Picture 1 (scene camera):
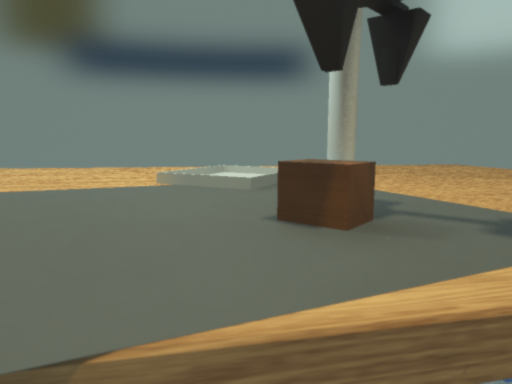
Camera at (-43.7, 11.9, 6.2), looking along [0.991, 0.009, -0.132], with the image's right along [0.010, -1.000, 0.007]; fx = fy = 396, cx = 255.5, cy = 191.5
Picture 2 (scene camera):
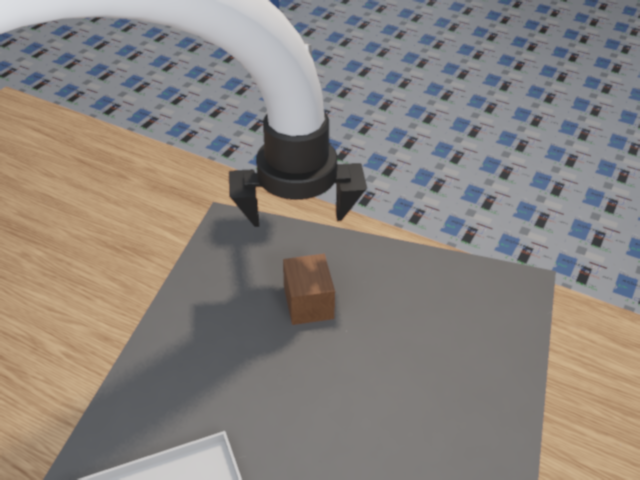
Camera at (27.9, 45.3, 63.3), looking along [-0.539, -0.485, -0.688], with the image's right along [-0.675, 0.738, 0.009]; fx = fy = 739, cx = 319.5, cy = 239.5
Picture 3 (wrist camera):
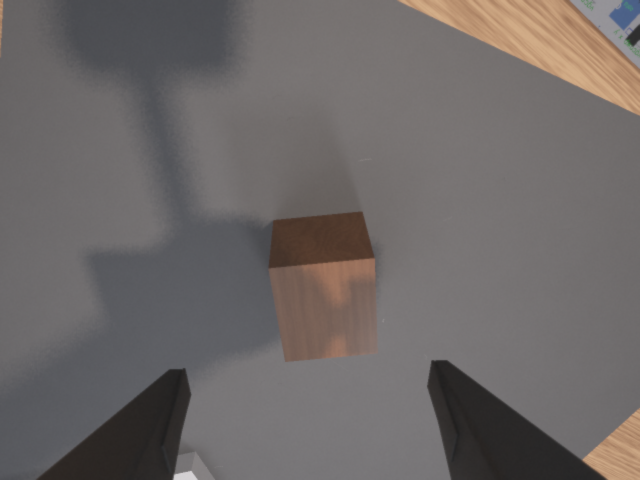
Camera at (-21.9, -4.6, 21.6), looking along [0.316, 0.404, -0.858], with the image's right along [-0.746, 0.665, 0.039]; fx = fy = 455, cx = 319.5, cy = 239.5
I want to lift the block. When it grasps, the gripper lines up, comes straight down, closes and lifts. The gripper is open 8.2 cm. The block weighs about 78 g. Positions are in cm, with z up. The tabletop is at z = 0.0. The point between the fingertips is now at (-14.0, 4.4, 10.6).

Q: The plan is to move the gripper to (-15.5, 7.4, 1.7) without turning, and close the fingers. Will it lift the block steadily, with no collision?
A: No.
